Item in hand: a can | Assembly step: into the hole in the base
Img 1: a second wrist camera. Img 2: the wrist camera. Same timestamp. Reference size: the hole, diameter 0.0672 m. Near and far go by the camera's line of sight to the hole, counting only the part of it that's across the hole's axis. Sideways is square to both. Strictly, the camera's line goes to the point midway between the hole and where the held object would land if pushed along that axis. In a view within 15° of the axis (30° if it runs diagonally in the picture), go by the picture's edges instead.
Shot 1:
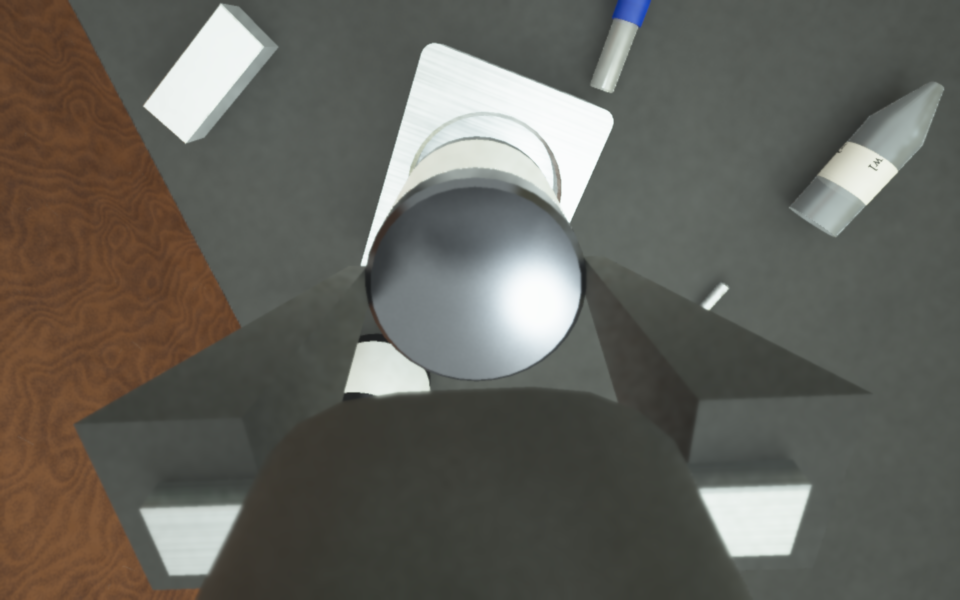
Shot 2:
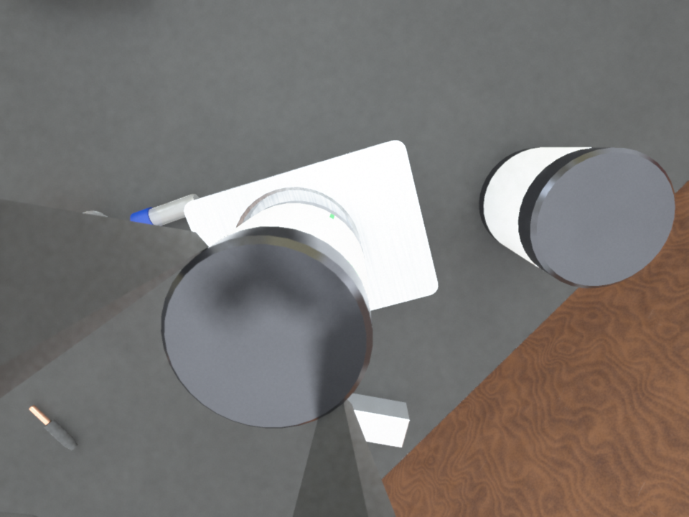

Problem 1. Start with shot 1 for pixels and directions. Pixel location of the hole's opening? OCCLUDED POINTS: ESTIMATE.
(484, 193)

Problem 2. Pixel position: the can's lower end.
(477, 214)

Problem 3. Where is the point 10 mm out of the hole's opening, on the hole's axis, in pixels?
(484, 198)

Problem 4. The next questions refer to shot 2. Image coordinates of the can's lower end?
(299, 265)

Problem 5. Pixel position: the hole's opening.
(296, 252)

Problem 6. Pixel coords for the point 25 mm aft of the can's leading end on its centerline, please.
(292, 282)

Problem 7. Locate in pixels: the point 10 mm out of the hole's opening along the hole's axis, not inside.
(294, 257)

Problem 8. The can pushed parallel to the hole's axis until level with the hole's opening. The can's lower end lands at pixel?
(305, 253)

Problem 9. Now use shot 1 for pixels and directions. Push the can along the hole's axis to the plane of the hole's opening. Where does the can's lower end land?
(477, 200)

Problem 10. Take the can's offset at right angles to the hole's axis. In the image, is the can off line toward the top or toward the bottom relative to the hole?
Toward the bottom

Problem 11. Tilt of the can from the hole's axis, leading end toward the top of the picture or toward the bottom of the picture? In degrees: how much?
0 degrees

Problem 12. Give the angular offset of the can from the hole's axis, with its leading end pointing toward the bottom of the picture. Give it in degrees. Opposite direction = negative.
0
